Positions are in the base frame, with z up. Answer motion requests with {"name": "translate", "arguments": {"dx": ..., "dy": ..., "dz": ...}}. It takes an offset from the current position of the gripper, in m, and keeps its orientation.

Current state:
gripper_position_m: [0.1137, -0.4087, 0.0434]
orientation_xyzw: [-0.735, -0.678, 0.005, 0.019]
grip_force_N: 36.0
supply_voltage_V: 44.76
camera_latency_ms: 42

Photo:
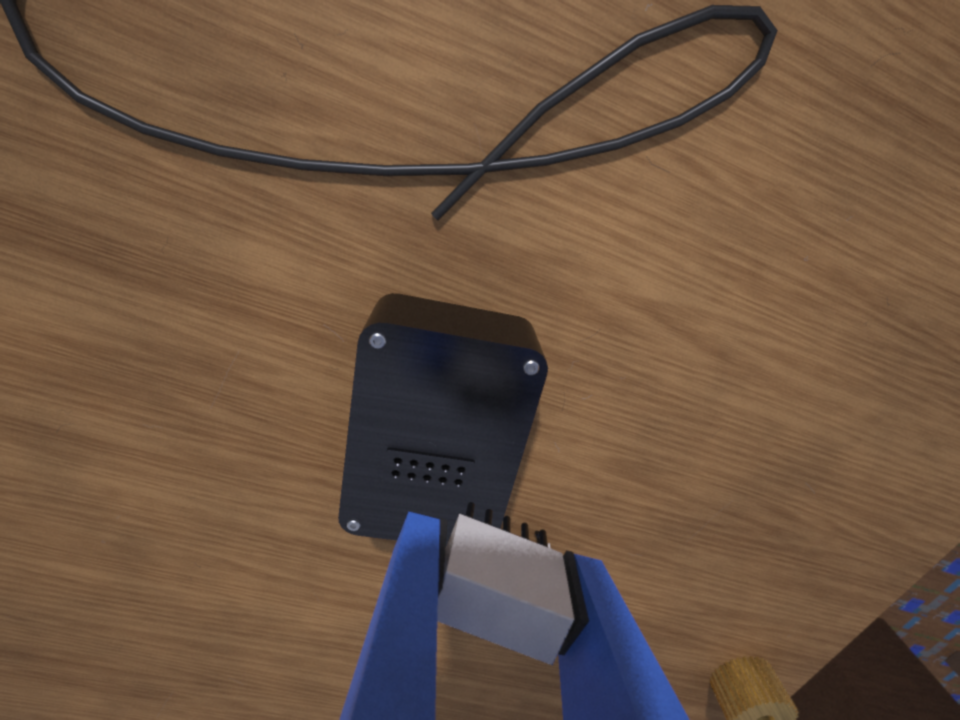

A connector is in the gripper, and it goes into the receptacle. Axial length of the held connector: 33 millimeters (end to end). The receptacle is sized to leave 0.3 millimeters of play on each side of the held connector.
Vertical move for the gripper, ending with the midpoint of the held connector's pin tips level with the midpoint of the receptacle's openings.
{"name": "translate", "arguments": {"dx": 0.0000, "dy": 0.0000, "dz": -0.0262}}
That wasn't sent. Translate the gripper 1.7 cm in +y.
{"name": "translate", "arguments": {"dx": 0.0000, "dy": 0.0170, "dz": 0.0000}}
